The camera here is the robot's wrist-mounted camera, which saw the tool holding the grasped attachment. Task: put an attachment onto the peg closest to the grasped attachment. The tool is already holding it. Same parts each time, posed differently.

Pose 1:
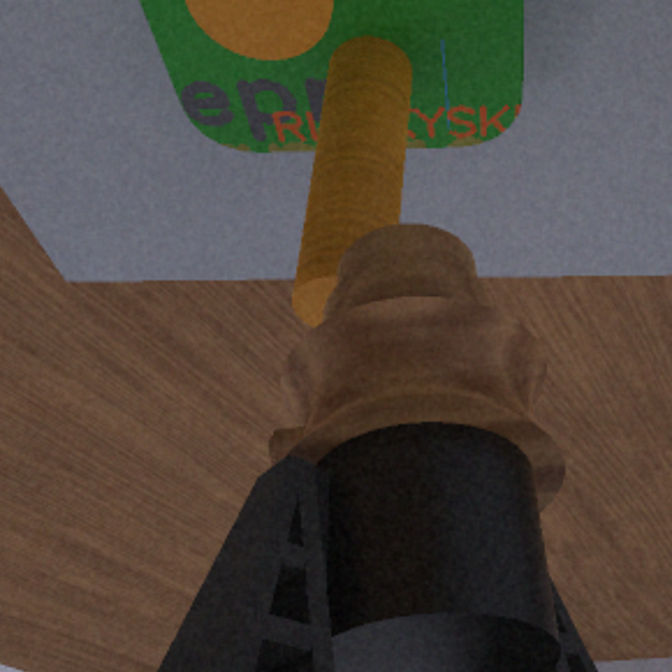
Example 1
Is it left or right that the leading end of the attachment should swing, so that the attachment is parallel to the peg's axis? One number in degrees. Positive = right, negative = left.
6

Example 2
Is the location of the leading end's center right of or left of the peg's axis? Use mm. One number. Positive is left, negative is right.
-8.5

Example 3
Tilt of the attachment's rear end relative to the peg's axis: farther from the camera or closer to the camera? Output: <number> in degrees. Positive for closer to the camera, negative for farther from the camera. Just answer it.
7

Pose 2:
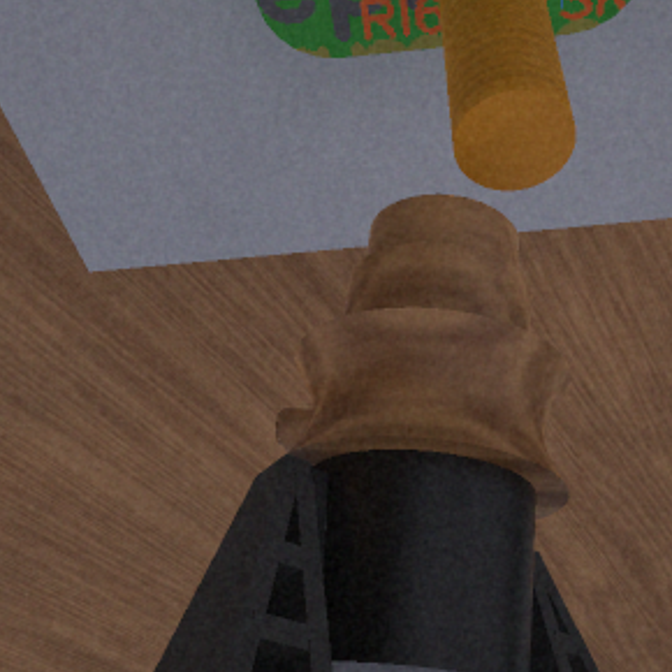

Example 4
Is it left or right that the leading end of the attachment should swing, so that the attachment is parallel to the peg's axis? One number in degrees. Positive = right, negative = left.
-9

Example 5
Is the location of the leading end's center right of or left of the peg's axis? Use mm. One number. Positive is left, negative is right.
9.9

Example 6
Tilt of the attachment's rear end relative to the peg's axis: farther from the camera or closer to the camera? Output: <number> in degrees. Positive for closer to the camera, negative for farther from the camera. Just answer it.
-12

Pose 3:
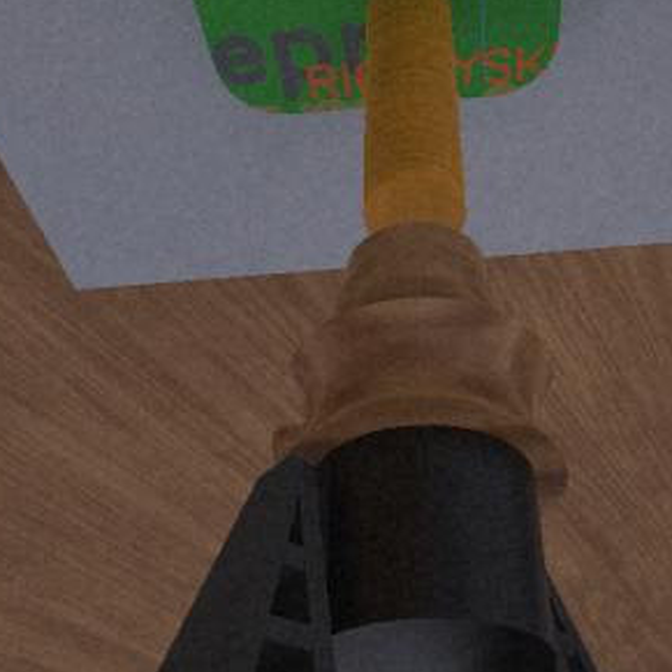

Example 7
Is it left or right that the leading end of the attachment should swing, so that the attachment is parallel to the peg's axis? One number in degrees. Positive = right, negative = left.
0

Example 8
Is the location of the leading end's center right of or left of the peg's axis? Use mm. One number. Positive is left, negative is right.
0.0

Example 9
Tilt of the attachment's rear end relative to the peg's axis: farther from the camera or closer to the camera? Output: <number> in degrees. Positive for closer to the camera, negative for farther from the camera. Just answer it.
0

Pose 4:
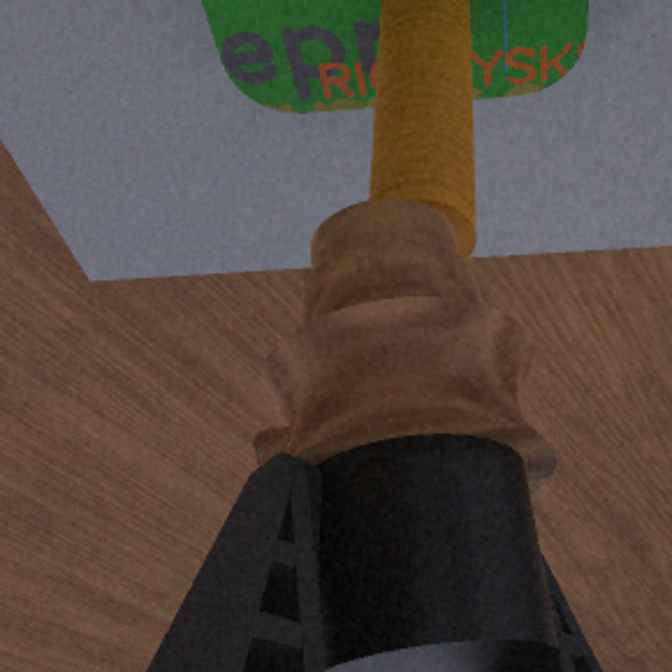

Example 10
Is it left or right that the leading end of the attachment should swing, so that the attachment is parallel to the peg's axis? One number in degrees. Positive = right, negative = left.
8

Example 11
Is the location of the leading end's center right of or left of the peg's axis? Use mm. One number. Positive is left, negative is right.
5.0

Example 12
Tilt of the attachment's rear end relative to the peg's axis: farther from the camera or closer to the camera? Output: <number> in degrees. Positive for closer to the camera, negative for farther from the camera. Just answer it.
-5

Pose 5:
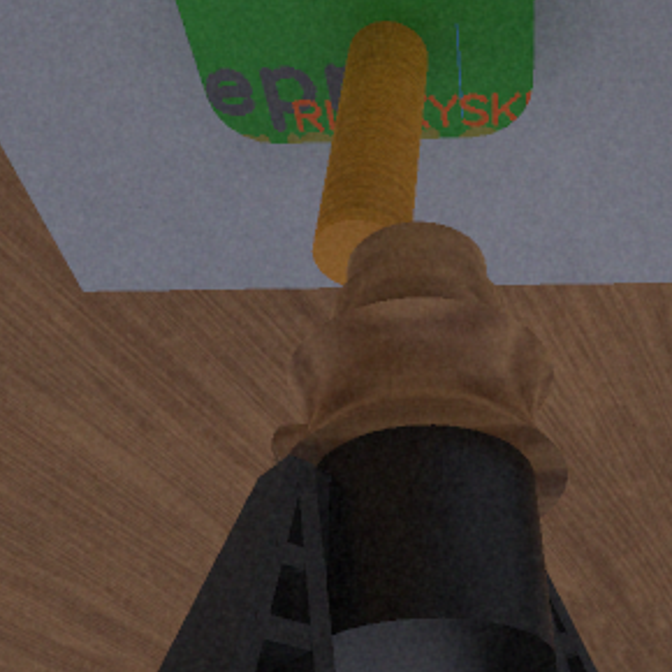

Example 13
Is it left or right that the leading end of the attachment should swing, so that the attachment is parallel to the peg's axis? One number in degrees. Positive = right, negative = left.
5

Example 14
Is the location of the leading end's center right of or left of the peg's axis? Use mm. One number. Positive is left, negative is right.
-8.1

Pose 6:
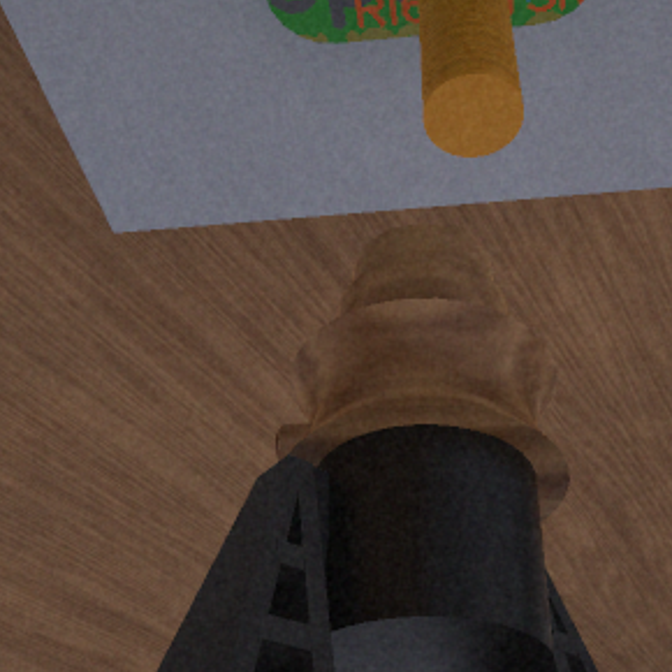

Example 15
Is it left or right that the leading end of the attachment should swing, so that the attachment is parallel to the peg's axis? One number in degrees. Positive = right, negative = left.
-1

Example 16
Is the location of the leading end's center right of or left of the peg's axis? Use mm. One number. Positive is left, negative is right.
8.5

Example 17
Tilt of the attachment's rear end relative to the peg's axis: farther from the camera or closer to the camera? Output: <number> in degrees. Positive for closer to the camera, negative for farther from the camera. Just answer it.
1
